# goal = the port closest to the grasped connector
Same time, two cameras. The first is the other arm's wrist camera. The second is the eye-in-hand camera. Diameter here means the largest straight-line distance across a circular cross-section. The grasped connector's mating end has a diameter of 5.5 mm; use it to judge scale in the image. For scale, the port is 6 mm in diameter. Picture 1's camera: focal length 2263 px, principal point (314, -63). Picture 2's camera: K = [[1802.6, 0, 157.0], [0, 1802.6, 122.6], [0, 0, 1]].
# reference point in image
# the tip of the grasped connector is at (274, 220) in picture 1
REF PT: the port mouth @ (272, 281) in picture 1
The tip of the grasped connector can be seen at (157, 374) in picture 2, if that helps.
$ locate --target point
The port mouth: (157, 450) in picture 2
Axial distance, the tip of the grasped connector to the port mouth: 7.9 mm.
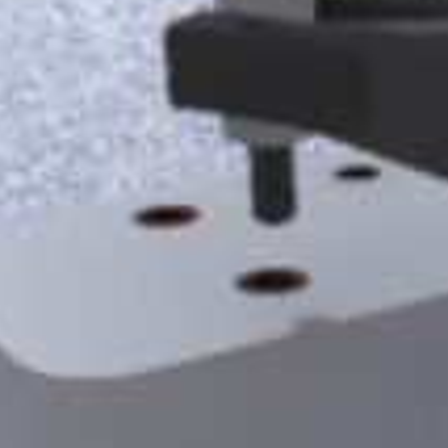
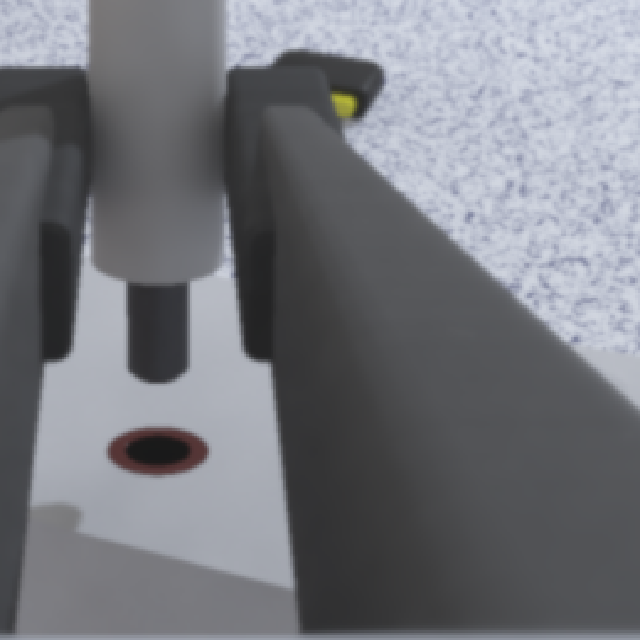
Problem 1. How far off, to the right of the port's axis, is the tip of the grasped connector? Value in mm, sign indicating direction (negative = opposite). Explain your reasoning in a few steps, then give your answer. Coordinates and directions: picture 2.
Tip at (157, 374), port at (157, 450)
Gap along the axis ≈ 7.9 mm
Pushed straight in, it lands at (157, 455)
Its miss has a component of 0.2 px left
Scale that way ≈ 11.17 px/mm
Offset = 0.2 / 11.17 = 0.0 mm
Answer: 0.0

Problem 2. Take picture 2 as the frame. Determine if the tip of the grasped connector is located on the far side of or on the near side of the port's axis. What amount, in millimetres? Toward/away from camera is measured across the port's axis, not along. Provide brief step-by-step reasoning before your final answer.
Picture 2: tip at (157, 374), port at (157, 450)
Picture 1: tip at (274, 220), port at (272, 281)
Let g be the gap along the axis, d the offset away from picture 2's camera, and s the offset to the right in picture 2
s ≈ 0.0 mm
In picture 2 it looks 6.6 mm out along the axis: 0.88 g + 0.47 d = 6.6
In picture 1 it looks 0.7 mm across the axis (right is positive): -0.81 d + 0.58 s = 0.7
Solving: g = 8.0 mm, d = -0.9 mm
Answer: near side, 0.9 mm
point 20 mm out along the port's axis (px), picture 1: (263, 121)
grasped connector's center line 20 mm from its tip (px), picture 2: (157, 159)
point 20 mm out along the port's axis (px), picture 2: (157, 242)
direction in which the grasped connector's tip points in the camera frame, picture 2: [0.00, 0.95, 0.30]
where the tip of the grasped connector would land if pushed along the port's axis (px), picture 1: (278, 282)
